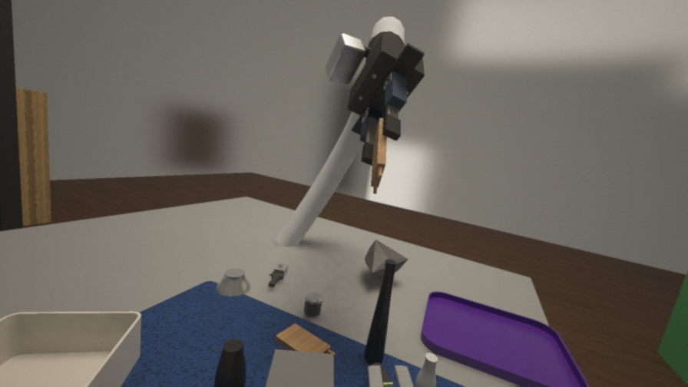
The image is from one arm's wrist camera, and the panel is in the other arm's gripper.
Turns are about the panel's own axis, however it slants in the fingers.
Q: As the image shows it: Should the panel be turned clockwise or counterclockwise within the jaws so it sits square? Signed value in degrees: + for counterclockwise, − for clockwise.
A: -19.7
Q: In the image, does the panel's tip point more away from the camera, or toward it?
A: toward
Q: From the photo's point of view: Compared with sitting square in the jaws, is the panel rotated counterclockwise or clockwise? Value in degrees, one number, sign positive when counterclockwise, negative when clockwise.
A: +19.7
